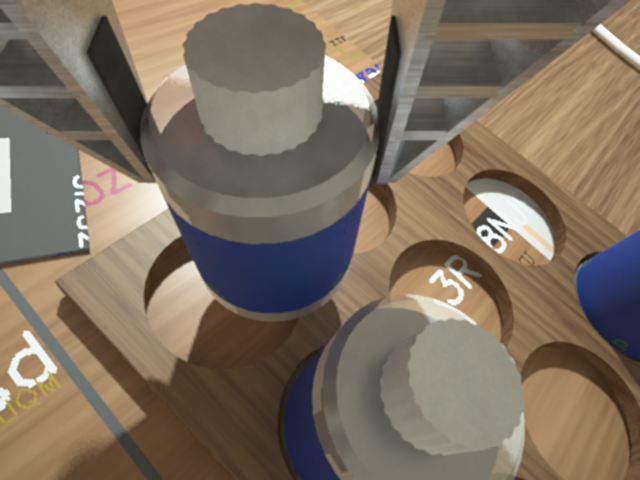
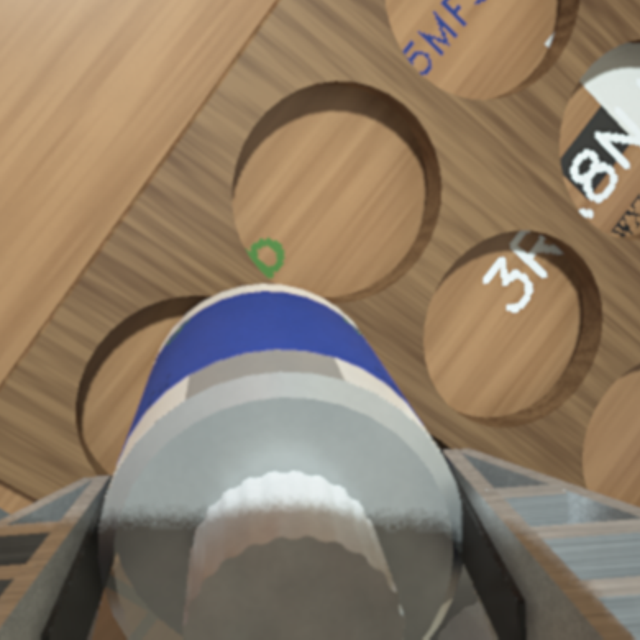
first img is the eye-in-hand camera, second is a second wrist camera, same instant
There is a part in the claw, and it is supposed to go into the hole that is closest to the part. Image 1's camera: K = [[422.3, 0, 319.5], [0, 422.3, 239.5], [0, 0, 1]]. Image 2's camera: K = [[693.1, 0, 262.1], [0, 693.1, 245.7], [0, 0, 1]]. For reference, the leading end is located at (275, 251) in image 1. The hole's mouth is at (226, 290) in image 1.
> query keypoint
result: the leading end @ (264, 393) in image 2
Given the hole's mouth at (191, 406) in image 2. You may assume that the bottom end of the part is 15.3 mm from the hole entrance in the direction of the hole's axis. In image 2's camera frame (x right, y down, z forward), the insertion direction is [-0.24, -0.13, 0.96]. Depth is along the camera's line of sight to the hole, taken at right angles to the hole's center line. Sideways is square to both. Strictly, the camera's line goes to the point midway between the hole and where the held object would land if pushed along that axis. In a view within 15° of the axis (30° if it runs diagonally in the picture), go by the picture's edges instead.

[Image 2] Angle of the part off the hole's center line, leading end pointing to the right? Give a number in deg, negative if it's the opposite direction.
+11
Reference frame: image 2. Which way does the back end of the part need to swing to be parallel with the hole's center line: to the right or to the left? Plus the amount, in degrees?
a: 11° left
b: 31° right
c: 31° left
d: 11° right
d
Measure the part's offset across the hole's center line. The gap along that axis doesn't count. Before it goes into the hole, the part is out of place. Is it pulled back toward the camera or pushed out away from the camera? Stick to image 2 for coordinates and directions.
Pulled back
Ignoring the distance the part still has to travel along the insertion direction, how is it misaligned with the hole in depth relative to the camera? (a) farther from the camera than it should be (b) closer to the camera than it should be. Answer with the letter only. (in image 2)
b
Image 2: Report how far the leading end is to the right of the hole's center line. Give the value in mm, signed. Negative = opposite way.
+12.8
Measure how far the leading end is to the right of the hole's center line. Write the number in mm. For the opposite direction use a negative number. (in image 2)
+12.8
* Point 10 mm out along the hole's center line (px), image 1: (228, 275)
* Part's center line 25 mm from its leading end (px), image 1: (270, 195)
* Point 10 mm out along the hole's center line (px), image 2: (199, 425)
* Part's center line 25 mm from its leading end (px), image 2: (272, 457)
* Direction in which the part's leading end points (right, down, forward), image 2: [-0.04, -0.15, 0.99]
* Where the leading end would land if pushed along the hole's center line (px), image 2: (245, 367)
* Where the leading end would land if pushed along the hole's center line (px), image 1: (268, 275)
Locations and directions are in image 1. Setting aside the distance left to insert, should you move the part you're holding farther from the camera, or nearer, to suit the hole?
Nearer
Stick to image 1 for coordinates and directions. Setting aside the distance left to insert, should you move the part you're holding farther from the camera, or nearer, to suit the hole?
Nearer
